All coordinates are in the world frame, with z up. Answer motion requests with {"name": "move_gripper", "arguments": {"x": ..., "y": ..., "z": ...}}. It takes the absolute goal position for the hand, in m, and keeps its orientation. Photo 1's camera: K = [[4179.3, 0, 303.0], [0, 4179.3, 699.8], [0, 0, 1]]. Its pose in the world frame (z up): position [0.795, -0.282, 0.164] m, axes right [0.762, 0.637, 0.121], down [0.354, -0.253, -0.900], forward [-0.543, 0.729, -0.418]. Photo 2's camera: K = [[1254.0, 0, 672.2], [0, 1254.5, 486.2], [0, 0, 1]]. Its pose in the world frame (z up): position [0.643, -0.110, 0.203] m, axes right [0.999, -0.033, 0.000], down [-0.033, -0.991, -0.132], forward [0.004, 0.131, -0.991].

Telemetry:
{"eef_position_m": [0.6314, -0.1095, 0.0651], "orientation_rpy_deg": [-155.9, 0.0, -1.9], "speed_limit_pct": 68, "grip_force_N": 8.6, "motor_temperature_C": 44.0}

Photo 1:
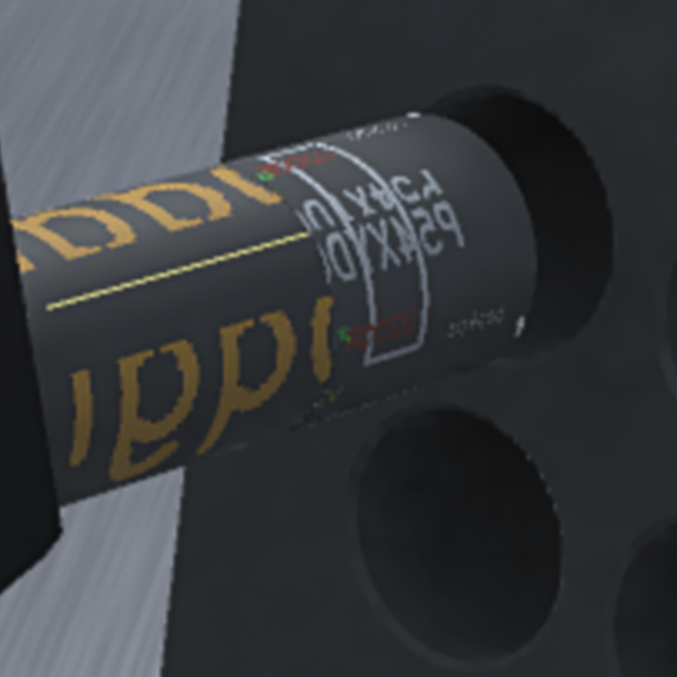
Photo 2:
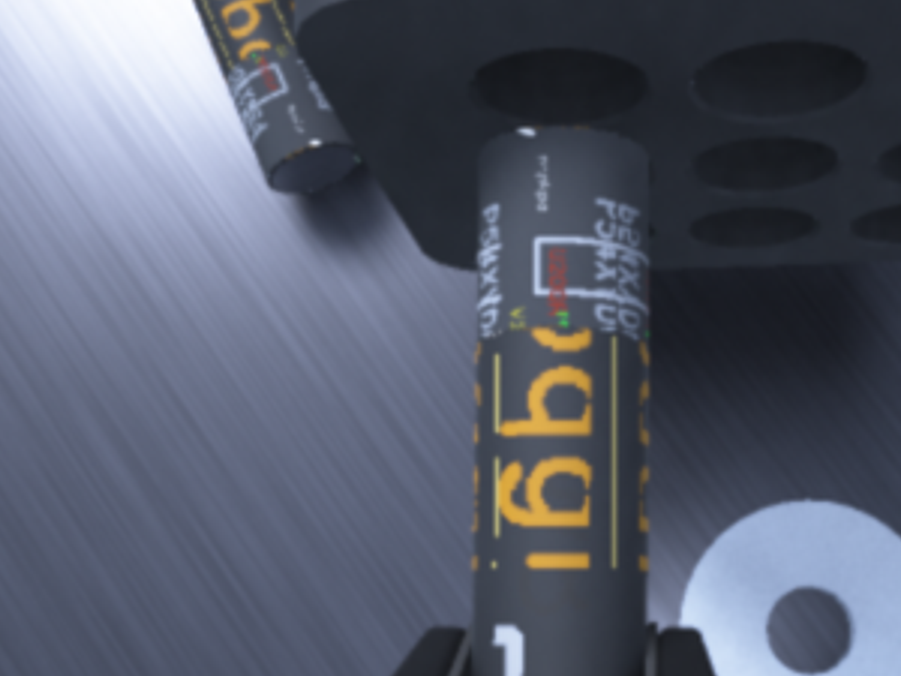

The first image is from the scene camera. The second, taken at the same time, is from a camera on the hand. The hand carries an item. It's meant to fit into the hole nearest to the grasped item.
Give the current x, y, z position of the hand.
[0.6314, -0.1095, 0.0651]
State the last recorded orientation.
[-155.9, 0.0, -1.9]
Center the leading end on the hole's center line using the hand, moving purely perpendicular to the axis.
{"name": "move_gripper", "arguments": {"x": 0.6312, "y": -0.1095, "z": 0.0648}}
